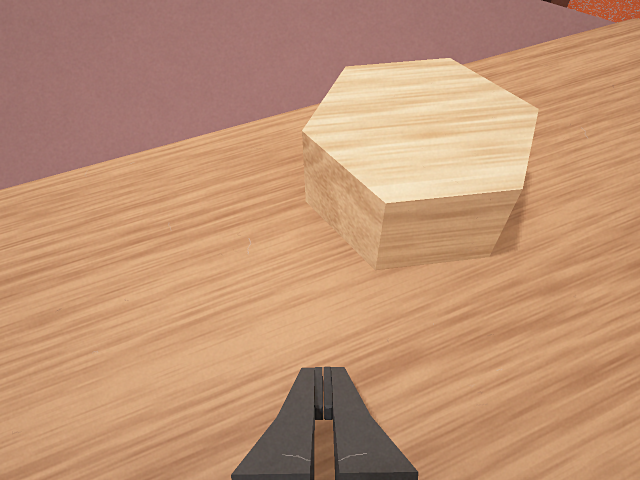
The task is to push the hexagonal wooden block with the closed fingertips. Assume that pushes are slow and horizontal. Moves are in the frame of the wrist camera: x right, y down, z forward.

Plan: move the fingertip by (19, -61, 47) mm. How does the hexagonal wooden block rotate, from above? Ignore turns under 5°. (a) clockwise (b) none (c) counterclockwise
a
